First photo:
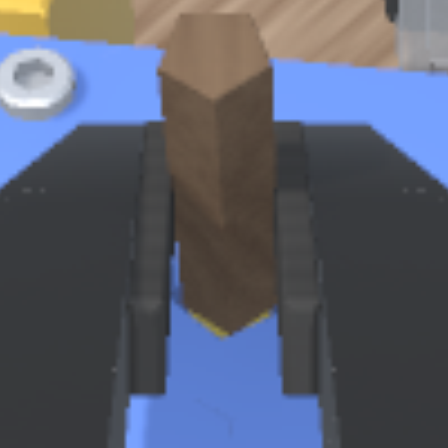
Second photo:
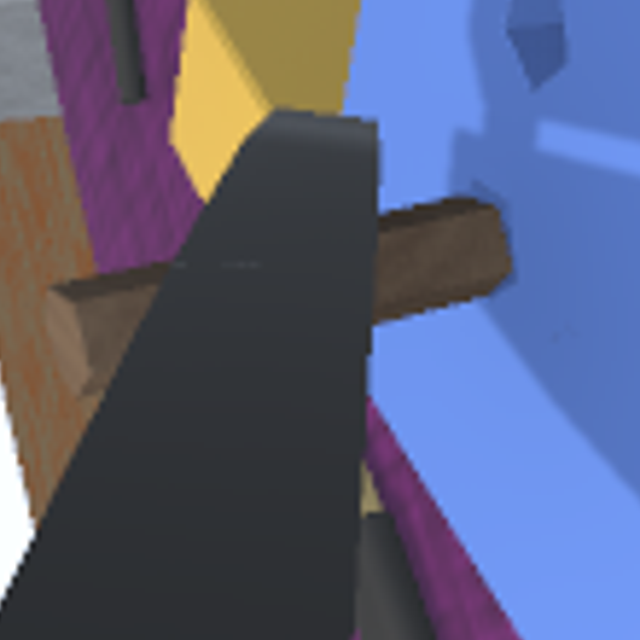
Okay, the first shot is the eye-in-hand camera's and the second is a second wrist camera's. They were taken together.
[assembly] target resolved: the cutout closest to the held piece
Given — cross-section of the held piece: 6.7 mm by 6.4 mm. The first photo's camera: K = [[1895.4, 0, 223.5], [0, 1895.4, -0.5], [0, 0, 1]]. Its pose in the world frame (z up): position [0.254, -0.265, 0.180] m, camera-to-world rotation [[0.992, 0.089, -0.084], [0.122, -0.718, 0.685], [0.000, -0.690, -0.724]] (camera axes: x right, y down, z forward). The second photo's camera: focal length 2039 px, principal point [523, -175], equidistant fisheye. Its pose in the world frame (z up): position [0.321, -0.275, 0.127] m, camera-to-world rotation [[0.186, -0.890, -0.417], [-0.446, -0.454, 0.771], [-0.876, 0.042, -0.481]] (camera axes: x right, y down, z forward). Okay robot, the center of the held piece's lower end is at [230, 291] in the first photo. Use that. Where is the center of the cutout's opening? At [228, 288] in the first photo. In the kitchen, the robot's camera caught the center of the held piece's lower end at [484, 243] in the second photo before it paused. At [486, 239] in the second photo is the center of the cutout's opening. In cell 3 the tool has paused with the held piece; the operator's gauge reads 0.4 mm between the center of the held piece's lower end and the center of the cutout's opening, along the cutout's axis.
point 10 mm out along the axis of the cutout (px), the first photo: [228, 201]
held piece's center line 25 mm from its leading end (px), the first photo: [216, 81]
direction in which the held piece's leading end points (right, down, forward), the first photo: [0.04, 0.62, 0.78]
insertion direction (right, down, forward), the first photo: [0.00, 0.69, 0.72]
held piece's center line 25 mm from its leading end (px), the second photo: [115, 330]
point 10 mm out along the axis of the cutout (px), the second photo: [341, 261]
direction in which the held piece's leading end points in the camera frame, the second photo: [0.83, -0.11, 0.54]
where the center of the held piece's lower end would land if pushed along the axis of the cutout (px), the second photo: [491, 242]
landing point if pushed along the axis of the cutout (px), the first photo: [230, 295]
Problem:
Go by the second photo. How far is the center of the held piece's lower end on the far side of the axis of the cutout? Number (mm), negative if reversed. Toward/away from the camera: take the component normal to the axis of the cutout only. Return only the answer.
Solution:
-0.6
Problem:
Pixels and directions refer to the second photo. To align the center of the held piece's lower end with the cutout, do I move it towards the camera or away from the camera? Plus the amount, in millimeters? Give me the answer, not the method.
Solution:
away, 0.6 mm
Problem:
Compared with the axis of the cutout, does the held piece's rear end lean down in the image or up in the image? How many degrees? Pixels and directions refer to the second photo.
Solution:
down, 4.6°
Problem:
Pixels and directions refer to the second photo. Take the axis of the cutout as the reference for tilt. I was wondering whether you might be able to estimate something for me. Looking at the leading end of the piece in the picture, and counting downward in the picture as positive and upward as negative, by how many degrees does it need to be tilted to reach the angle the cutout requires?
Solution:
+4.6°
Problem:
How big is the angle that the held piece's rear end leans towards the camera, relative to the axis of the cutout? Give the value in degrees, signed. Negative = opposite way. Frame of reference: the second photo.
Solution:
+3.0
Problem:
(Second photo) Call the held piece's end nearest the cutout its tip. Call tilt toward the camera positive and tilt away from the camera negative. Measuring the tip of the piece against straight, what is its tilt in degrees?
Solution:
-3.0°
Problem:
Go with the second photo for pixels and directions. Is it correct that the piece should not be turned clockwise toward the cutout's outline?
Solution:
No
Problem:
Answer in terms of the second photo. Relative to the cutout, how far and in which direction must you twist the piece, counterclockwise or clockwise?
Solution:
Twist it 7.0° clockwise.
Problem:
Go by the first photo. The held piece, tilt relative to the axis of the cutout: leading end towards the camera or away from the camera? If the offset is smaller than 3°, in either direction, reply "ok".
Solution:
away
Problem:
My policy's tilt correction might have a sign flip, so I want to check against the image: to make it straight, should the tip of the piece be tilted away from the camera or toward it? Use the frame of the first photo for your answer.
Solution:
The tip should be tilted toward the camera.
